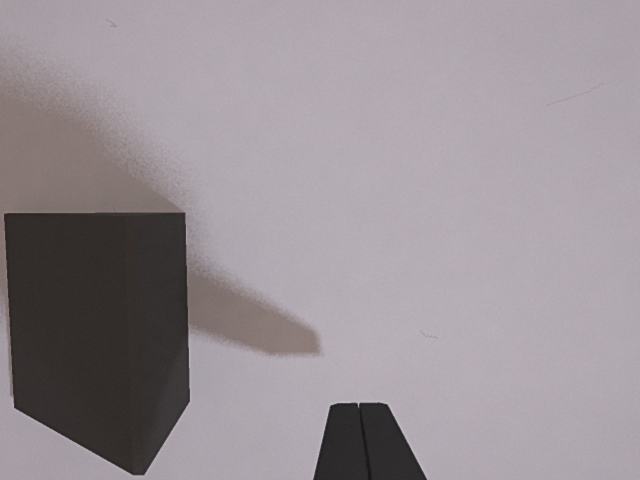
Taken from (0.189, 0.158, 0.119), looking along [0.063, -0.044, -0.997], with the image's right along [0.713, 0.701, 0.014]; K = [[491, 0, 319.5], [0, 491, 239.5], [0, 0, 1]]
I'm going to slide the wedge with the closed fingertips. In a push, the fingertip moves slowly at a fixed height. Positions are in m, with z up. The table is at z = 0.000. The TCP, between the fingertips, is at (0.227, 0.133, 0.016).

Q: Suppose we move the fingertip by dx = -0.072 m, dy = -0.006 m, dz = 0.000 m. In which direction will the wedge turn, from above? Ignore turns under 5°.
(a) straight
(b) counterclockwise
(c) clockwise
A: b

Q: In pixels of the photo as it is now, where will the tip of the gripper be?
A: (90, 194)
